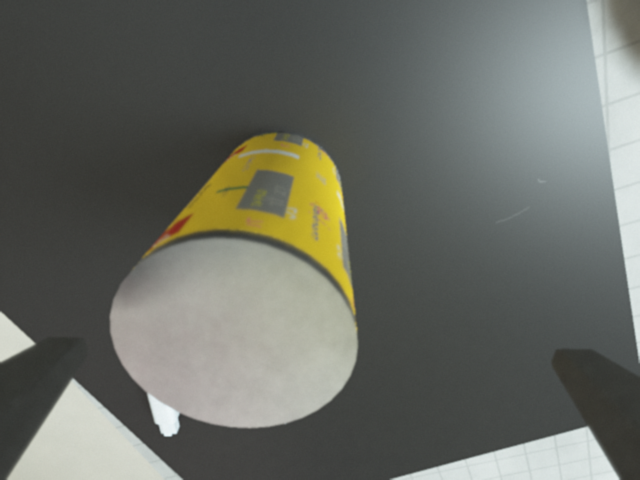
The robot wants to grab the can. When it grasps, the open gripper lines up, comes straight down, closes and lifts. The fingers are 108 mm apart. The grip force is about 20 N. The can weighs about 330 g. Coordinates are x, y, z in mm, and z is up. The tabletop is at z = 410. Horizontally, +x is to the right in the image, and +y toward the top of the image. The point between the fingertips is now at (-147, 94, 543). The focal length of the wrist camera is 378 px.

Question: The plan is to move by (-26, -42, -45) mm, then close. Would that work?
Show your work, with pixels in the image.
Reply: Open fingertips: (116, 345) and (394, 352)
Their height above the table: 89 mm
Way in: clear.
The fingers overlap it by 33 mm from their tips.
They meet a corner or a slope.
That's too steep for friction to hold.
Answer: No

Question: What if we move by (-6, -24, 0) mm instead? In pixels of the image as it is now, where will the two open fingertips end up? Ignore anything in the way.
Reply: (90, 415) and (504, 425)

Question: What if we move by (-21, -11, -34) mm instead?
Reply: (88, 296) and (421, 303)

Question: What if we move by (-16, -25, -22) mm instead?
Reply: (98, 356) and (442, 363)

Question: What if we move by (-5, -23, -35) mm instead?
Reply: (150, 324) and (465, 331)
